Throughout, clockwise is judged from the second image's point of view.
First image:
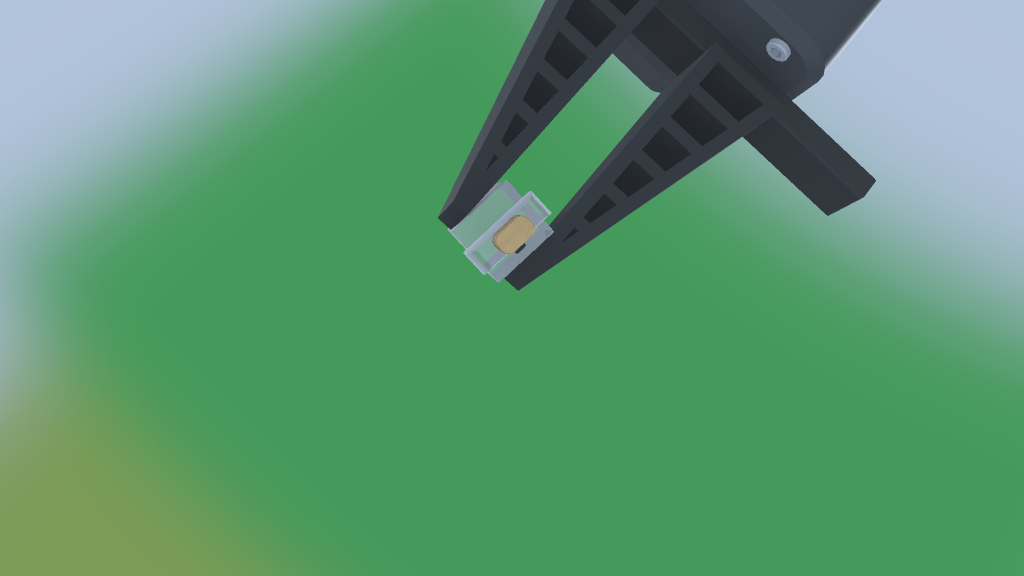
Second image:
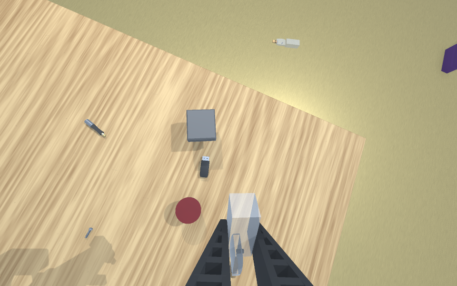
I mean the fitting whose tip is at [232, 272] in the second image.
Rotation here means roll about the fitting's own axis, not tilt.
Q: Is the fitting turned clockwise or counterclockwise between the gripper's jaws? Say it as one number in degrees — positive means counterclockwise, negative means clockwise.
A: 5

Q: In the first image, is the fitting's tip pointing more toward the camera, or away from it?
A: Toward
